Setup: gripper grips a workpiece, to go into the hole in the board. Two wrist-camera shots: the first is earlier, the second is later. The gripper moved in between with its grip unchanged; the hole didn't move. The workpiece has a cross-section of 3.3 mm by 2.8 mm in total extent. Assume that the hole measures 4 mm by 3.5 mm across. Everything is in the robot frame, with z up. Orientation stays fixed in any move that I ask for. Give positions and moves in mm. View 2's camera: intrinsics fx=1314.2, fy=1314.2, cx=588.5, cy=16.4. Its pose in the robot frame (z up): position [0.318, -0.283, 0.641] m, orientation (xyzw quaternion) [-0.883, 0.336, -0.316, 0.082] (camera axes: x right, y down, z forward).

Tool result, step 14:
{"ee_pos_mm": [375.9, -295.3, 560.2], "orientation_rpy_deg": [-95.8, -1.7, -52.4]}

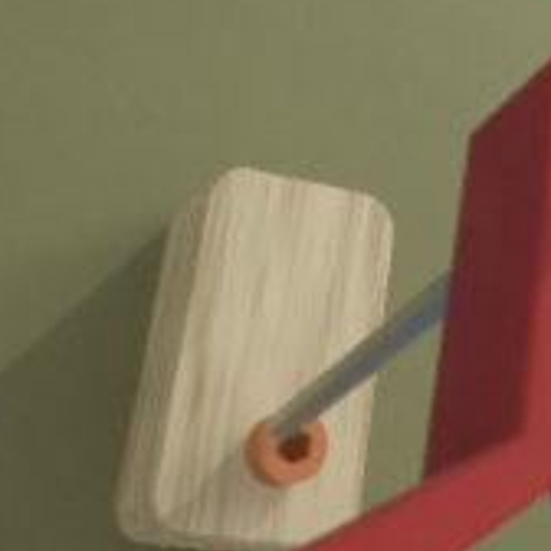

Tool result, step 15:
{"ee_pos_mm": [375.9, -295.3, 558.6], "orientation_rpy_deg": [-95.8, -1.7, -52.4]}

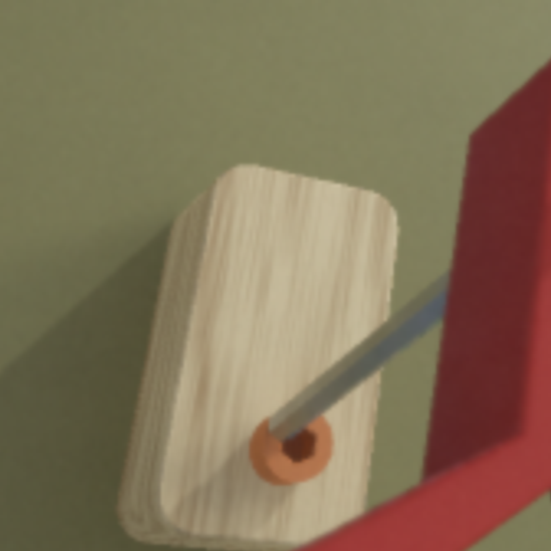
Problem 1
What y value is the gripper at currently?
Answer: -295.3 mm
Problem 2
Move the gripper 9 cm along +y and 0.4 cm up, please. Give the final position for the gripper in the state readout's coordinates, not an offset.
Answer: [375.9, -205.3, 562.6]
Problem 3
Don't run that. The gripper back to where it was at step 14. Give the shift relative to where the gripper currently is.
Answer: [0.0, 0.0, 1.6]
